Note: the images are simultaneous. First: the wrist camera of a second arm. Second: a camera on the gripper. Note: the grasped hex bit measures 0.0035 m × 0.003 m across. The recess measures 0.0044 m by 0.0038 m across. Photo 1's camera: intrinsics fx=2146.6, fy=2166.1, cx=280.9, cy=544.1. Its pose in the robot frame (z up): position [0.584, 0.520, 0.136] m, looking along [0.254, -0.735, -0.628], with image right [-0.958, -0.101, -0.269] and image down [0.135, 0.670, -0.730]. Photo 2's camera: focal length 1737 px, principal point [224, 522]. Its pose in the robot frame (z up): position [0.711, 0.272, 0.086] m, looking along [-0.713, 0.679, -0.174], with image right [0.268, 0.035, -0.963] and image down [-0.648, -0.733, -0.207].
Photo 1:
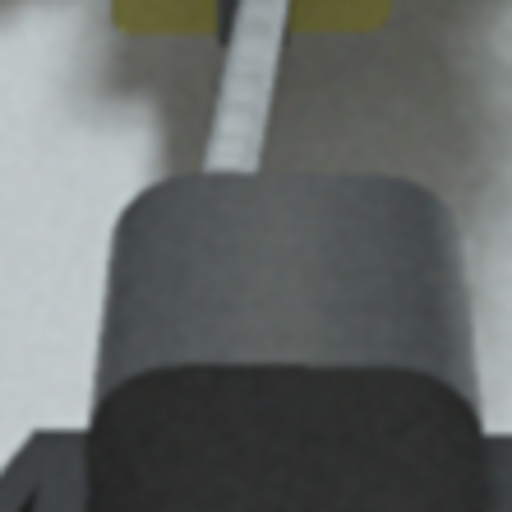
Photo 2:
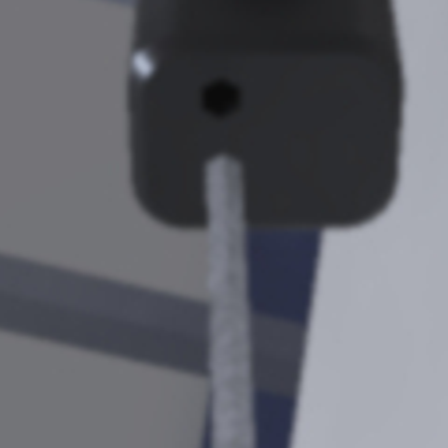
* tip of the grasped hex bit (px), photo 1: [225, 189]
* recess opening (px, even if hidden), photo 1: [210, 288]
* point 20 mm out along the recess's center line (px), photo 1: [219, 121]
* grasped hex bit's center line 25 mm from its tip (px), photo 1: [260, 19]
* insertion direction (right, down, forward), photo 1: [-0.01, 0.65, -0.76]
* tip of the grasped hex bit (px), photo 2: [224, 170]
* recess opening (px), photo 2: [220, 98]
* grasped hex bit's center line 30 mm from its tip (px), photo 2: [231, 393]
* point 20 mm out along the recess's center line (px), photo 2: [218, 211]
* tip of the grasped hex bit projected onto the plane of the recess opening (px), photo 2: [225, 104]
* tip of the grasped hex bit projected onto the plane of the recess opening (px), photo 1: [220, 293]
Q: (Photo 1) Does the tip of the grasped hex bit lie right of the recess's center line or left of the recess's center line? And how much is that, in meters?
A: right, 0.0007 m
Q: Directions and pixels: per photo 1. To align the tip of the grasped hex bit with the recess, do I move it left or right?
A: left
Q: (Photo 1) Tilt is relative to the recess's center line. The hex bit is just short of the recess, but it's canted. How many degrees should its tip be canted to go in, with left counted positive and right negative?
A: -4.4°
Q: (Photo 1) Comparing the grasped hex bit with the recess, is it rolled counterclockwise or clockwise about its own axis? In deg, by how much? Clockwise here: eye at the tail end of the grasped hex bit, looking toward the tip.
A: 0.0 degrees
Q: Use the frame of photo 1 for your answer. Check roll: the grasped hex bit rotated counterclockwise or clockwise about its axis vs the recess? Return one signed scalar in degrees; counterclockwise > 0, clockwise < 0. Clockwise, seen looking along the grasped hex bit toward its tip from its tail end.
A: 0.0
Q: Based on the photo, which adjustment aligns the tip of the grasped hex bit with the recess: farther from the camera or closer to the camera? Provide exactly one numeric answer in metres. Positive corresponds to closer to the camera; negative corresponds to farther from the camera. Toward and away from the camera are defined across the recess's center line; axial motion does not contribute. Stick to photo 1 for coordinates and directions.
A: 0.0004
